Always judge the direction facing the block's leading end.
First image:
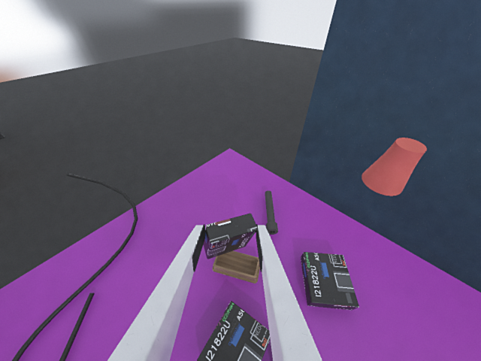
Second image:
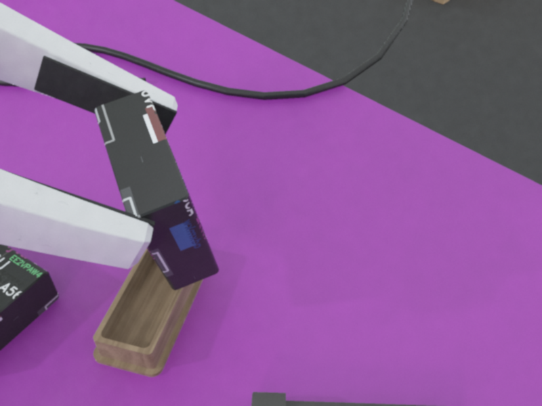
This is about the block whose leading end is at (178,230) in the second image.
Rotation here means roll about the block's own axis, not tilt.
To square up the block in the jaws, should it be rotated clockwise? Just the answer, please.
no
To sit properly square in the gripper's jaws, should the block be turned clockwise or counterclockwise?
counterclockwise
